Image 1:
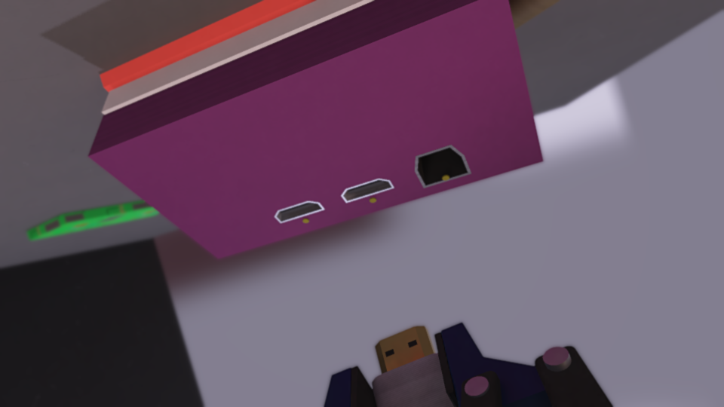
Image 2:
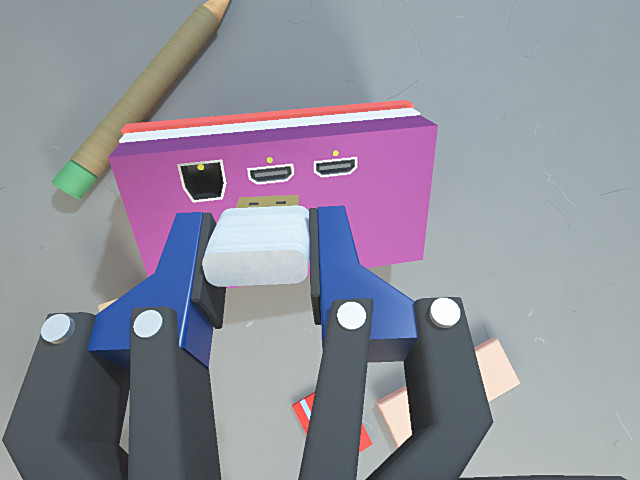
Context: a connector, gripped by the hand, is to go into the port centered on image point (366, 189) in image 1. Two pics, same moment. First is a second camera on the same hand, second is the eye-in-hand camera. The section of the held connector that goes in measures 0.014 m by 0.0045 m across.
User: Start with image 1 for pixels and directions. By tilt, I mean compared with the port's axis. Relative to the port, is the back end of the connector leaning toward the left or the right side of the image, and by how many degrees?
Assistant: Toward the right side, 10 degrees
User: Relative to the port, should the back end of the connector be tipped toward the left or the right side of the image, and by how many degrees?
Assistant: Toward the left side, 10 degrees
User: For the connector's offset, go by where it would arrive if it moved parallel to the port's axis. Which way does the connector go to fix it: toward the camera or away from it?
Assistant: Toward the camera, 7.6 mm.
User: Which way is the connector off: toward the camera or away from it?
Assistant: Away from the camera, 7.6 mm.
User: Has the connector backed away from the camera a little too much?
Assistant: Yes
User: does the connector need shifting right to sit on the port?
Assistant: no
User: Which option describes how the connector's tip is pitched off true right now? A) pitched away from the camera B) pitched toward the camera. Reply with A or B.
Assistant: A
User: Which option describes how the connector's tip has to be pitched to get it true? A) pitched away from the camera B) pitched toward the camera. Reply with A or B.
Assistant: B
